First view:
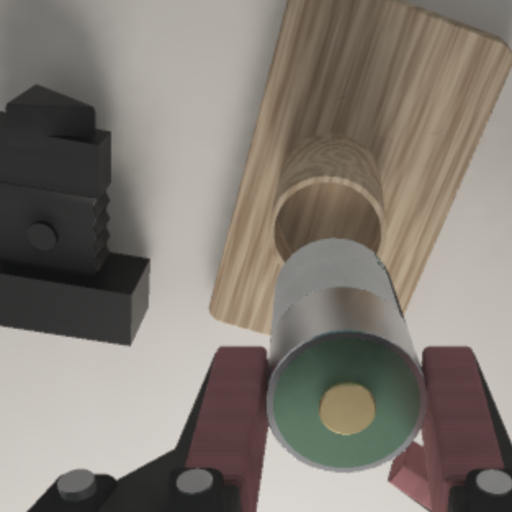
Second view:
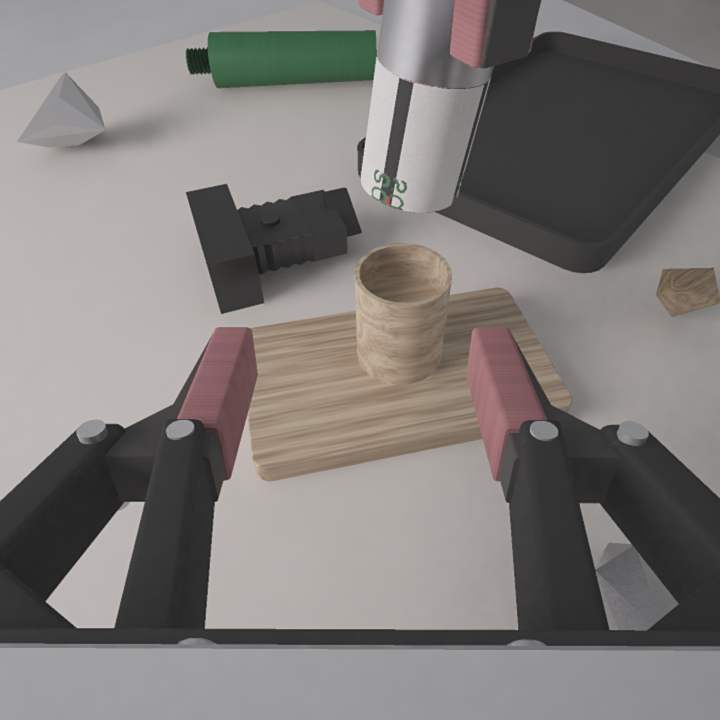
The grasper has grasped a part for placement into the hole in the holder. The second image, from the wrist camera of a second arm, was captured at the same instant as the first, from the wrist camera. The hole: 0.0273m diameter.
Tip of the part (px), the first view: (333, 295)
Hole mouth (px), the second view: (403, 272)
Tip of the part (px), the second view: (409, 185)
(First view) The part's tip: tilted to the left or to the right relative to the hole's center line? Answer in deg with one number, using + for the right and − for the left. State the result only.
-3
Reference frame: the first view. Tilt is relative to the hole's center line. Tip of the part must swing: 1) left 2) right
2
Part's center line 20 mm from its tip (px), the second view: (424, 110)
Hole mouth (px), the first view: (327, 234)
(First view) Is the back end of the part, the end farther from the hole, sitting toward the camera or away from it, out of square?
Toward the camera
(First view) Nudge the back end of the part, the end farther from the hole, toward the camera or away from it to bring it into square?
Away from it
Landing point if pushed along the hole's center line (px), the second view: (404, 277)
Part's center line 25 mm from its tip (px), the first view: (339, 342)
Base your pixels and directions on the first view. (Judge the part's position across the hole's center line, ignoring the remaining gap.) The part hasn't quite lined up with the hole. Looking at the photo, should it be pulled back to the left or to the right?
It should be pulled back to the left.
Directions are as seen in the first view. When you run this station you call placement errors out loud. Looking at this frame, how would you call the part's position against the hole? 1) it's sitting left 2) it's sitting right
2
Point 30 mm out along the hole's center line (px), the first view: (324, 289)
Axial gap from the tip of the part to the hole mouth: 31 mm
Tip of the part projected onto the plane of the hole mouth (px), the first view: (335, 238)
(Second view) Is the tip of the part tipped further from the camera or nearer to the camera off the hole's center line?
Nearer
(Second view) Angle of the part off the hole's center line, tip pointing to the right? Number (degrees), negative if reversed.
-8
